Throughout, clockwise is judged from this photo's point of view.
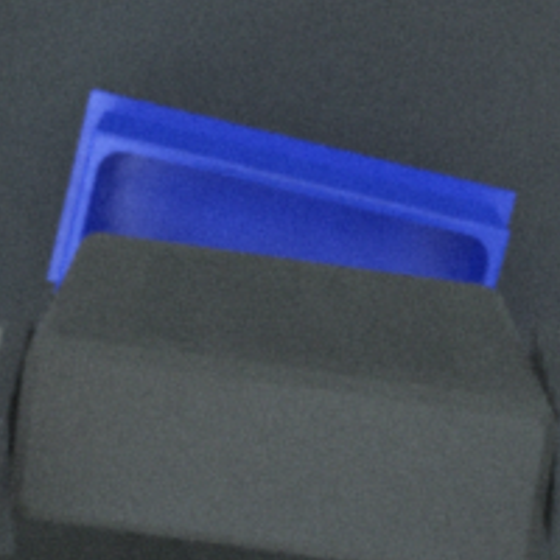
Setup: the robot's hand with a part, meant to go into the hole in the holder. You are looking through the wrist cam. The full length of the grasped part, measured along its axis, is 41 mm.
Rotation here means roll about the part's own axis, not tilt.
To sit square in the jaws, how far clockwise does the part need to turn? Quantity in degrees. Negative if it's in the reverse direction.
-8
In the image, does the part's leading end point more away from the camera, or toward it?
Away
